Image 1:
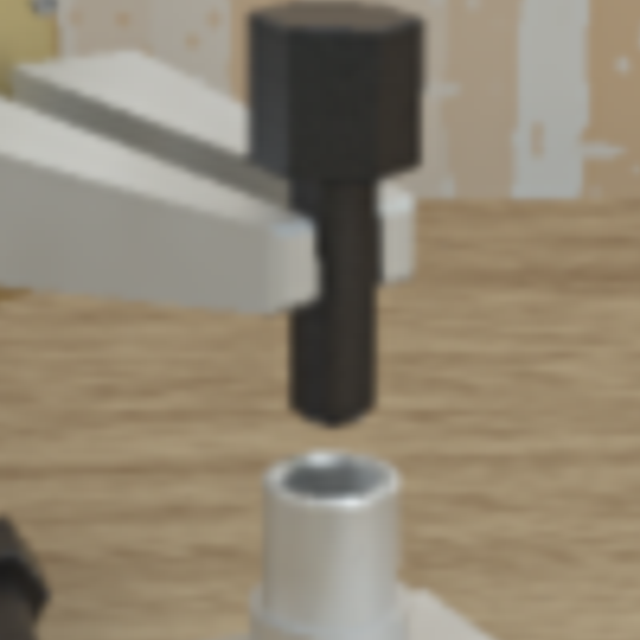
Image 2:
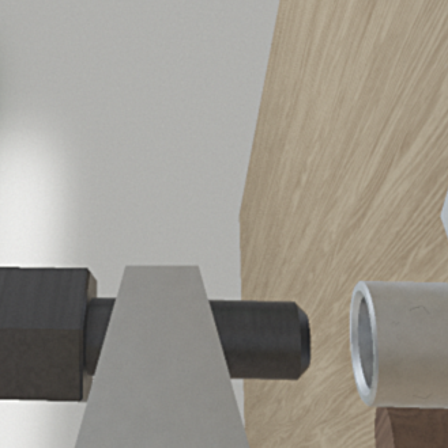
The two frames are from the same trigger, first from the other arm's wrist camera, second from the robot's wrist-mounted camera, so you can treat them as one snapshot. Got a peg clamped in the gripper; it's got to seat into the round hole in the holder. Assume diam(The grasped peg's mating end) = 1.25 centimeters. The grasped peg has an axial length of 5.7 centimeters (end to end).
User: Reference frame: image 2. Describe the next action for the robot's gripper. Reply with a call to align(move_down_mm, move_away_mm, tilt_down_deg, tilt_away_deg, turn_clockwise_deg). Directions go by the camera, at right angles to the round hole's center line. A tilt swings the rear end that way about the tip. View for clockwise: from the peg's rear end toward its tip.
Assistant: align(0.0, 0.0, 0, 0, 0)
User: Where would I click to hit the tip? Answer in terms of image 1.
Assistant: (332, 416)
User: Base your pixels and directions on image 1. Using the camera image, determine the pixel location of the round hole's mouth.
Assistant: (331, 475)
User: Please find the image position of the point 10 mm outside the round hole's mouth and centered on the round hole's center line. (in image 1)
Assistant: (332, 410)
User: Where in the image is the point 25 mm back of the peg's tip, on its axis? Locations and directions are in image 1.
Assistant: (333, 245)
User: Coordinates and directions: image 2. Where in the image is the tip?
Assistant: (307, 340)
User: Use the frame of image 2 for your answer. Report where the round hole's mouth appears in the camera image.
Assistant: (361, 341)
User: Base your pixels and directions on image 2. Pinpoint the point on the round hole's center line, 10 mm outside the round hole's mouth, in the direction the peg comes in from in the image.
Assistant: (300, 340)
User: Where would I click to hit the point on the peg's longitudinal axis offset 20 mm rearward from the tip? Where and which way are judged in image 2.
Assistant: (186, 337)
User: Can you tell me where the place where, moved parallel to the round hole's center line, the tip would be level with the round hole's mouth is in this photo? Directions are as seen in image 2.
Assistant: (361, 341)
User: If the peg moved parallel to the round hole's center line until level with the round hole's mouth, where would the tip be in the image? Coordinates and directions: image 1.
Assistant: (331, 476)
